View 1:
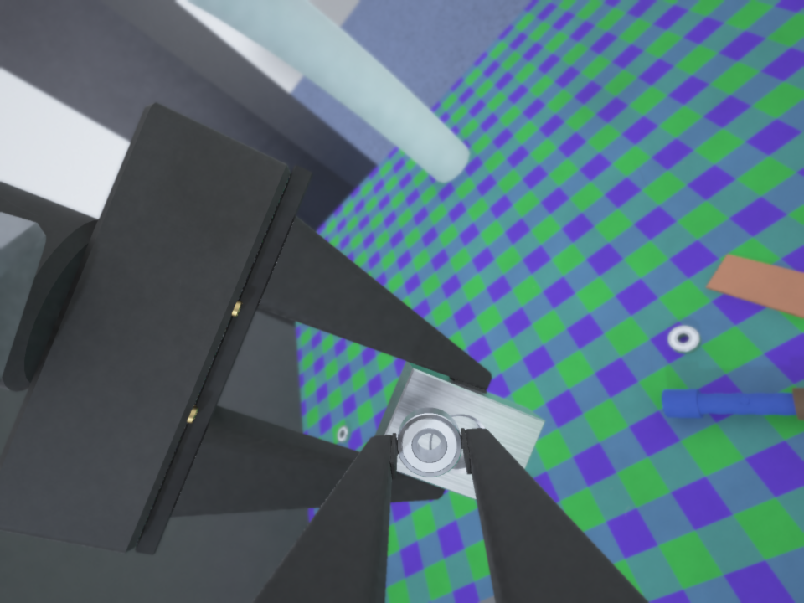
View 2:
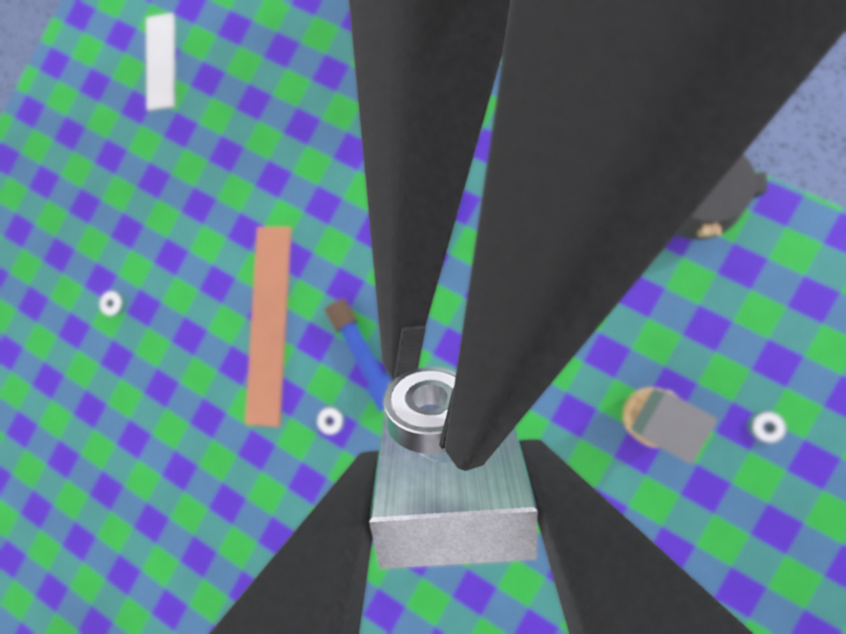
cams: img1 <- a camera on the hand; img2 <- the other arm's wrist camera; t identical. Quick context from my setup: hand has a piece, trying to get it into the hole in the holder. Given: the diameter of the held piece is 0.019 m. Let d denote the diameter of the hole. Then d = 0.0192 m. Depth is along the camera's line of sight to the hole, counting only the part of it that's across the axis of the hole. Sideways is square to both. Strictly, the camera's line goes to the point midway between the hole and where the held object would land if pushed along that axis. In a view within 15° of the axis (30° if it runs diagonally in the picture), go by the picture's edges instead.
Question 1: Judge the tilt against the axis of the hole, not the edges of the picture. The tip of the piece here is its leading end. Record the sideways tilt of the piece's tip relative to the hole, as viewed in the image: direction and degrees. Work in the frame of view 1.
Right, 9°
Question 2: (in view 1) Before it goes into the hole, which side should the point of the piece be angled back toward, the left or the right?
It should be angled back toward the left.
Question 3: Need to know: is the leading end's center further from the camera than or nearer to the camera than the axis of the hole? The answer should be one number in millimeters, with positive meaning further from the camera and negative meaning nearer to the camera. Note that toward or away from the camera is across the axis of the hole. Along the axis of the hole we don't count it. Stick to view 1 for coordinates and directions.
-16.0
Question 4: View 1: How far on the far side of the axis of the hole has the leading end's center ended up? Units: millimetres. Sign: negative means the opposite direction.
-16.0
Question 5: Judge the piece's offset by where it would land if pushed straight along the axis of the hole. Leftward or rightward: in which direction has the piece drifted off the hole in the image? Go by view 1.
Leftward
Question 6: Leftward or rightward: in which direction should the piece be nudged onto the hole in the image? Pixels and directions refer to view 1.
Rightward
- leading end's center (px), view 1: [429, 438]
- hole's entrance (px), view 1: [459, 444]
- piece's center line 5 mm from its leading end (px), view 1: [429, 444]
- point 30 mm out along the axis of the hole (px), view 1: [486, 484]
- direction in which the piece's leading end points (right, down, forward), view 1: [0.05, -0.06, 1.00]
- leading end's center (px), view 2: [430, 416]
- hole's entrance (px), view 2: [451, 432]
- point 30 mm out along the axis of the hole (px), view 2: [441, 332]
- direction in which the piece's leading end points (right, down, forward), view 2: [0.03, 0.82, 0.58]
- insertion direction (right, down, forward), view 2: [0.10, 0.89, 0.44]
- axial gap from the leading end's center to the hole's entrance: 19.4 mm
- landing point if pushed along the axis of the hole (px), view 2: [438, 484]
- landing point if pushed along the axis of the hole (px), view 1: [418, 417]
